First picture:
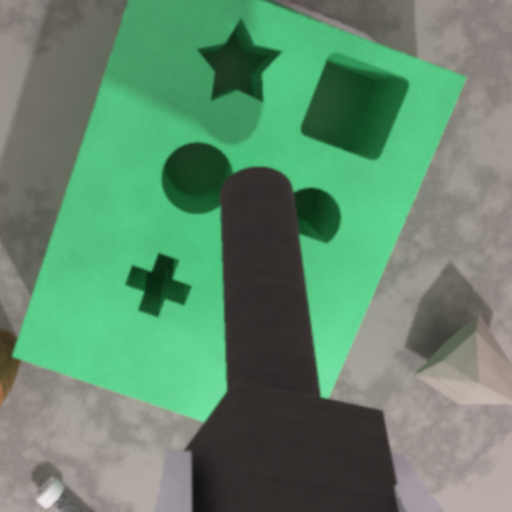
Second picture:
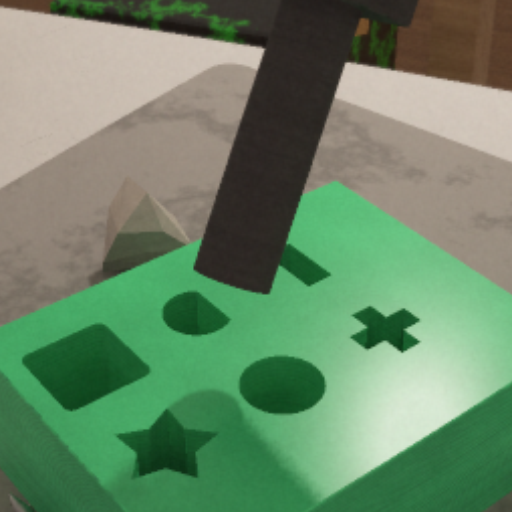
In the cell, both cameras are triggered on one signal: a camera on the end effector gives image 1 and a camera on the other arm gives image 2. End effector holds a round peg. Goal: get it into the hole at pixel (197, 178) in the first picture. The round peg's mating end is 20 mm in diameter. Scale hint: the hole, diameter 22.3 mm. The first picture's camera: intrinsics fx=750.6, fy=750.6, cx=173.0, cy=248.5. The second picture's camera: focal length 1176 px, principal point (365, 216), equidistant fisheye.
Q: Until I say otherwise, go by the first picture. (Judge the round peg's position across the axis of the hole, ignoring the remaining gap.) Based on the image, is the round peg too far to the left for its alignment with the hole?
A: No

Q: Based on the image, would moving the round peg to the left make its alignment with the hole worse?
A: No

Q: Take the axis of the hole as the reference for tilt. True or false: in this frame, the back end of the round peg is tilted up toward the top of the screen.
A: False

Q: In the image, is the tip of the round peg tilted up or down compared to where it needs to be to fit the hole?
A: up

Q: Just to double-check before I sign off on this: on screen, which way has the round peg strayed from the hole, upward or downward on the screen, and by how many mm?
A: Downward, 1.1 mm

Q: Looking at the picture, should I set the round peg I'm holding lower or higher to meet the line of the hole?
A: higher

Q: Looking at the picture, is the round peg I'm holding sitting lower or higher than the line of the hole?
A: lower
